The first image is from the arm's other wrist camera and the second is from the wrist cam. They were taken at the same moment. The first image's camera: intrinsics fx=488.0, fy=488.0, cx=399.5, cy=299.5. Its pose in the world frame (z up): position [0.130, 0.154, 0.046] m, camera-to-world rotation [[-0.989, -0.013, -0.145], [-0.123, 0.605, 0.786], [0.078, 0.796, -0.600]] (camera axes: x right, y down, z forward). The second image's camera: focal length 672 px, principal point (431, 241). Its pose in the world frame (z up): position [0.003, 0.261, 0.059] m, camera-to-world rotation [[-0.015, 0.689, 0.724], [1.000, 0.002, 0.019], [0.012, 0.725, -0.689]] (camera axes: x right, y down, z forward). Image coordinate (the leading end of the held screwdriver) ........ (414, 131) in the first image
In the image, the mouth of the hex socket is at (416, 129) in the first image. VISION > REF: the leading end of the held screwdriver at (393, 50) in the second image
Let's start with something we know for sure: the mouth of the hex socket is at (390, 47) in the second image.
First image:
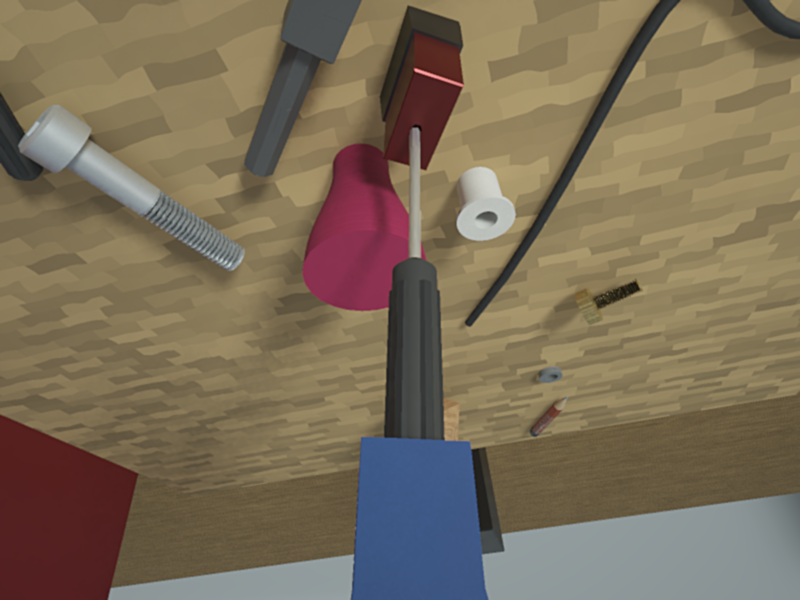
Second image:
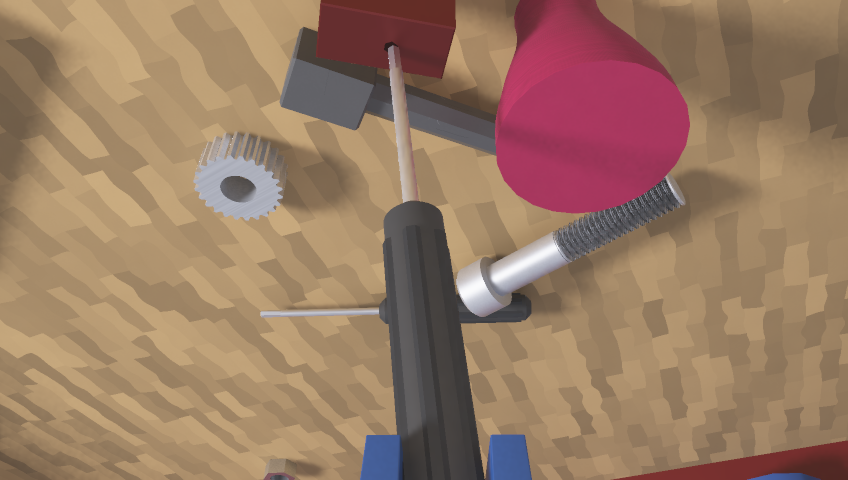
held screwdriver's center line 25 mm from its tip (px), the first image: (414, 181)
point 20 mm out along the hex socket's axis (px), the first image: (416, 162)
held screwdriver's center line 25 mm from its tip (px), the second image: (400, 109)
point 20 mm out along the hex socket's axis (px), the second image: (387, 95)
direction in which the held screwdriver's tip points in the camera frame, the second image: [-0.10, -0.78, 0.62]
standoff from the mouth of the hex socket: 0.3 mm
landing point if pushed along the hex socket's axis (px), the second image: (393, 49)
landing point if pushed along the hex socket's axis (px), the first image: (414, 130)
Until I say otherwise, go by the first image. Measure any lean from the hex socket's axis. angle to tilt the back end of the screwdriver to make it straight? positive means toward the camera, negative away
+7°
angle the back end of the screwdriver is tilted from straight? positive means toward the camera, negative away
-7°
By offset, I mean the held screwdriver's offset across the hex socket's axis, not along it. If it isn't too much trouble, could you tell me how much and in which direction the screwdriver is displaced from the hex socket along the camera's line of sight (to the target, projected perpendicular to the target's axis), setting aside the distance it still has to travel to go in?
0.6 mm away from the camera
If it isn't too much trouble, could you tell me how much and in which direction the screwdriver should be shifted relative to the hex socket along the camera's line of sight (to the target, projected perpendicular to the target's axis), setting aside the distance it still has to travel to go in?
0.6 mm toward the camera
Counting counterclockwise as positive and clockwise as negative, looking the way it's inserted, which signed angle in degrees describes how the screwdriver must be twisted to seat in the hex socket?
-13°
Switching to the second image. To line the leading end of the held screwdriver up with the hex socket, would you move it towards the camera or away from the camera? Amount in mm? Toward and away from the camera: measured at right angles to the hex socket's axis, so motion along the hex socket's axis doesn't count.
0.5 mm towards
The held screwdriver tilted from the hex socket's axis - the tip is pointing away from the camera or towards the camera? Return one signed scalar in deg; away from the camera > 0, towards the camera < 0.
1
